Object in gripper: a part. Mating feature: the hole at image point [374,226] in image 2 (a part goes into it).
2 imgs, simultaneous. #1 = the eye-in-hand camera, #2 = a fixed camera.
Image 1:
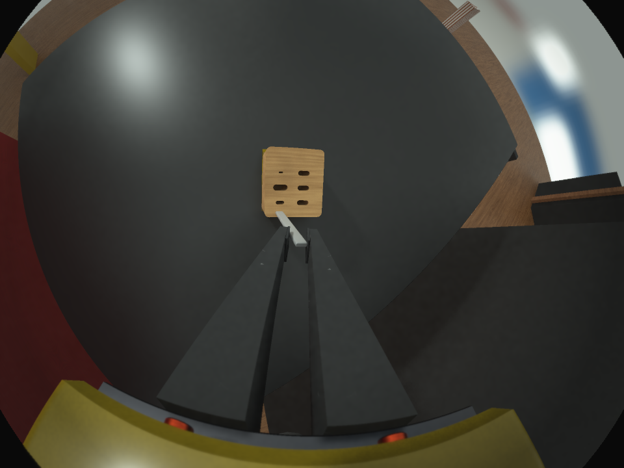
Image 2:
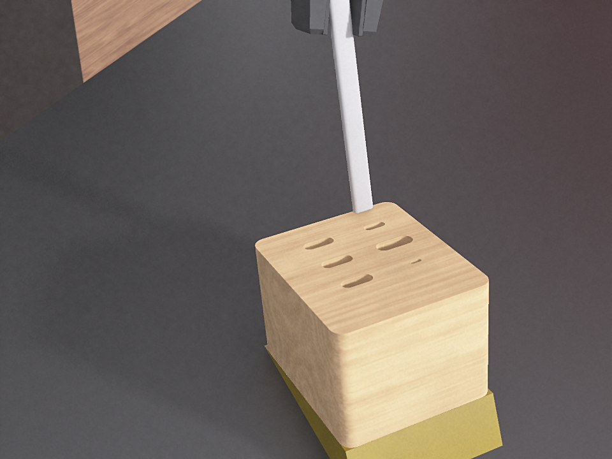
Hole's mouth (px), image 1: (279, 202)

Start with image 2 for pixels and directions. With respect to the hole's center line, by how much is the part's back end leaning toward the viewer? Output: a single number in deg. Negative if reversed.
-3.5

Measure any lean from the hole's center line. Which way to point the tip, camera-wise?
Away from the camera.

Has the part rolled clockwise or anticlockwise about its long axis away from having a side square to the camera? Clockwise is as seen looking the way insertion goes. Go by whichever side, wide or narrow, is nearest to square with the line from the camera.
Anticlockwise

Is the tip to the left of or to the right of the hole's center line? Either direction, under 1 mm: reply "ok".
Left

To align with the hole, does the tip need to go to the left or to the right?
Right

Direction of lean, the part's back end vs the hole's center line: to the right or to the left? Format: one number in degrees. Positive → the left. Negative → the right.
+3.0
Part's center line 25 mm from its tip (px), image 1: (283, 219)

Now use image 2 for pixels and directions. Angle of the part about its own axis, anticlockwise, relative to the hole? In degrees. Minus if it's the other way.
-2.0
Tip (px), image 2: (363, 210)
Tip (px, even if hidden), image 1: (279, 212)

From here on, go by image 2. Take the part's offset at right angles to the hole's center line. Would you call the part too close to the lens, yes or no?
No

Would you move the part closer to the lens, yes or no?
Yes
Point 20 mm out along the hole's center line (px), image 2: (371, 175)
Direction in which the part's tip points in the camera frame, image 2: [0.13, 0.89, 0.43]
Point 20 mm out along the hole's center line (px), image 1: (283, 204)
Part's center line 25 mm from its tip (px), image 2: (355, 145)
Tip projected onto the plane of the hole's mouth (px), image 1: (279, 212)
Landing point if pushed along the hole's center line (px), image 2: (363, 214)

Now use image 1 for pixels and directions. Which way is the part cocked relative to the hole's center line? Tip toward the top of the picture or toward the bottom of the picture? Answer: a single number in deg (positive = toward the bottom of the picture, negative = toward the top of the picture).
-4.5

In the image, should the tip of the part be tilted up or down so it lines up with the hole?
down
